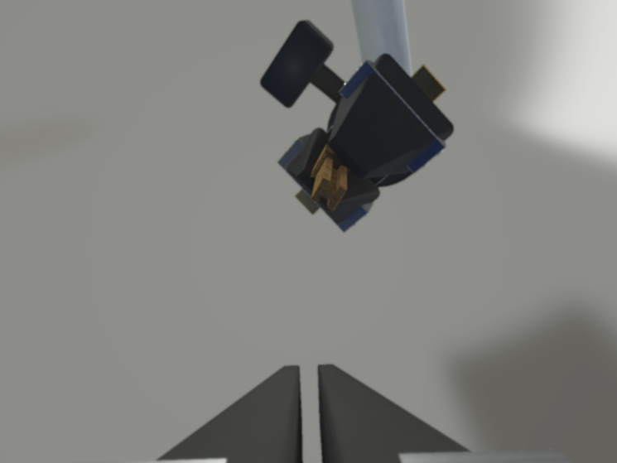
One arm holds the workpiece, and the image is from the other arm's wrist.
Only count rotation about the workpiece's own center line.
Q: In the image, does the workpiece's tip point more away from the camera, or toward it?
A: toward

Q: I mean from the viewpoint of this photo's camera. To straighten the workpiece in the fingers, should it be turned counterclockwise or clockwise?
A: clockwise
